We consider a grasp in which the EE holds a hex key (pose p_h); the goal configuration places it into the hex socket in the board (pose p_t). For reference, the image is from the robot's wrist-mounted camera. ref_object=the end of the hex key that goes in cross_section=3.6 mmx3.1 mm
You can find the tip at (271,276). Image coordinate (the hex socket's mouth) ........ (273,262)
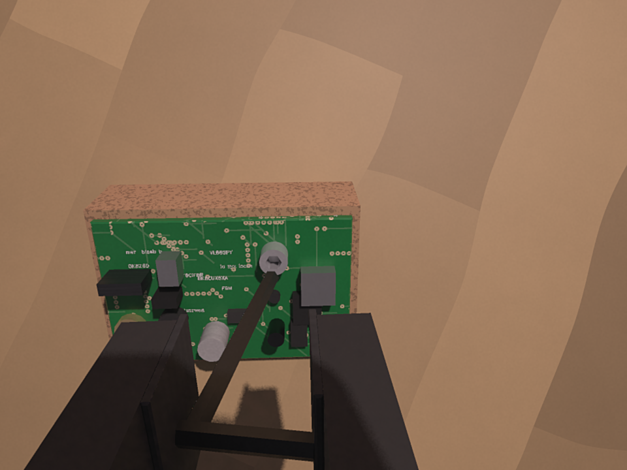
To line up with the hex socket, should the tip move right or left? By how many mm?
0.1 mm right
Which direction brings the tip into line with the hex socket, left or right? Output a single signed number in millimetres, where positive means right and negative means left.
0.1
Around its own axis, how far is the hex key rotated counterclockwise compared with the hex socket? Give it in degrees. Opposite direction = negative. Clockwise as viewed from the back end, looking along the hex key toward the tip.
1
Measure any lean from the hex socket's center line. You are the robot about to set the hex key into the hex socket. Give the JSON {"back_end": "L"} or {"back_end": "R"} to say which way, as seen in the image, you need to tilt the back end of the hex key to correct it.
{"back_end": "R"}
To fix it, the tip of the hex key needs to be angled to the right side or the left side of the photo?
It needs to be angled to the left side.
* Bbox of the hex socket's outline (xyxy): [265, 256, 281, 269]
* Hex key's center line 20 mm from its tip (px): (247,323)
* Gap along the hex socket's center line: 7.6 mm
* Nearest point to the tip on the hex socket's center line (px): (272,276)
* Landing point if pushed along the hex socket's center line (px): (273,263)
